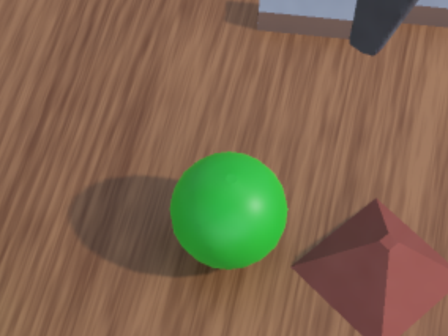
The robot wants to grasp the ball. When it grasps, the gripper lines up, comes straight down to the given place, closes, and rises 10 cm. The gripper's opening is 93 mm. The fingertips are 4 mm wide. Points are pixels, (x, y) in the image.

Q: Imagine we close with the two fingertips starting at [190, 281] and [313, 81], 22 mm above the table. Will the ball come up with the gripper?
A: Yes.
